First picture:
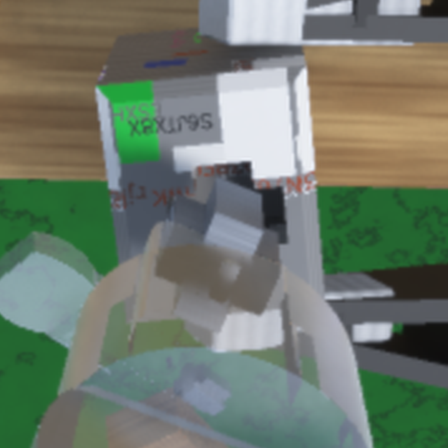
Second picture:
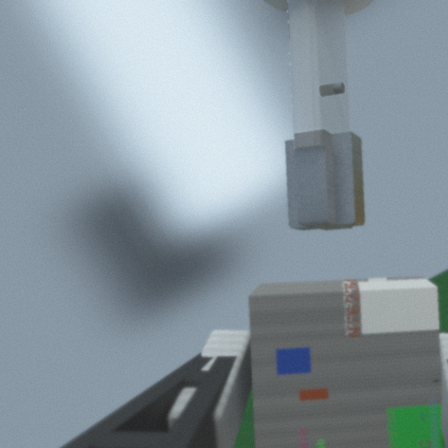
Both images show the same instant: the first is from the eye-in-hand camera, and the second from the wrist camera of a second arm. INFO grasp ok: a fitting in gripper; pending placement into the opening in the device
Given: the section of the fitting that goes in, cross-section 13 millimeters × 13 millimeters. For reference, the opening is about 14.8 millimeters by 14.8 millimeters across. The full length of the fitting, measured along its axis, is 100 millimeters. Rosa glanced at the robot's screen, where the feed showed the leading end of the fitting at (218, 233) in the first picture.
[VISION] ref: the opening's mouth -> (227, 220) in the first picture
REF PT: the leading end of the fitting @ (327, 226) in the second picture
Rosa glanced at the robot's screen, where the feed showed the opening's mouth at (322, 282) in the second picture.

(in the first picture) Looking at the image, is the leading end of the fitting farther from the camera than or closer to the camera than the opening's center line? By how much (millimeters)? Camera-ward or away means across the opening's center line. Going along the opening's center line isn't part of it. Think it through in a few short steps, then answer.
The first picture: tip at (218, 233), opening at (227, 220)
The second picture: tip at (327, 226), opening at (322, 282)
Let g be the gap along the axis, d the offset away from the first picture's camera, and s the offset to the right in the first picture
s ≈ -1.0 mm
In the first picture it looks 1.6 mm out along the axis: 0.27 g + 0.96 d + 0.01 s = 1.6
In the second picture it looks 10.1 mm out along the axis: 1.0 g + 0.02 s = 10.1
Solving: g = 10.1 mm, d = -1.2 mm
Final answer: 1.2 mm closer

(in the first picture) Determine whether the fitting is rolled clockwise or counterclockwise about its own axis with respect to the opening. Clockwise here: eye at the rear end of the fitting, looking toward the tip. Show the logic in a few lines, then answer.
Across its tip, its midline runs from (170, 214) to (265, 251)
Matched to the opening, that would run from (167, 238) to (269, 228)
So it's rolled about 28° clockwise
Final answer: Clockwise

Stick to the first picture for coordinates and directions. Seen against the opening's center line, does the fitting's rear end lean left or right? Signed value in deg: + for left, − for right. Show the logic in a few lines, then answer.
Tip at (218, 233)
50 mm back along its center line: (214, 385)
If it were straight, that would be at (208, 387)
The difference has a component of 6.0 px right
At about 10.9 px/mm, that's 6.0 / 10.9 = 0.6 mm
Its rear end leans asin(0.6 / 50) = 1° that way, so its tip points left
Final answer: -1

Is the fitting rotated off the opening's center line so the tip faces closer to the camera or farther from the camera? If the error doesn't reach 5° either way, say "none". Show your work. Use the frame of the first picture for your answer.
If it were straight, the fitting would be seen about 16° from end-on
It's seen about 16° from end-on
Its rear end leans 16 - 16 = 0°
Final answer: none

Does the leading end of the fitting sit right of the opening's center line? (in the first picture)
No

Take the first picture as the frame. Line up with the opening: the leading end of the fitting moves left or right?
Right
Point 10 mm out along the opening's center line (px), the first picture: (226, 243)
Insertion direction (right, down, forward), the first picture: [0.01, -0.38, 0.93]
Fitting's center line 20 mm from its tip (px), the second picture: (322, 118)
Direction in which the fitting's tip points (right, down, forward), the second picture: [0.05, 1.00, 0.00]
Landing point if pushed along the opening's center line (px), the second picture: (329, 281)
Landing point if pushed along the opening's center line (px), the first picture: (219, 210)

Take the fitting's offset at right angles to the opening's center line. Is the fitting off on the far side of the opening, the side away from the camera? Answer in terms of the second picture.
Yes

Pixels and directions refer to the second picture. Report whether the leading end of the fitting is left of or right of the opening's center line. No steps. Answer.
Right

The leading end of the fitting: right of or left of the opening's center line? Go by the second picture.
Right
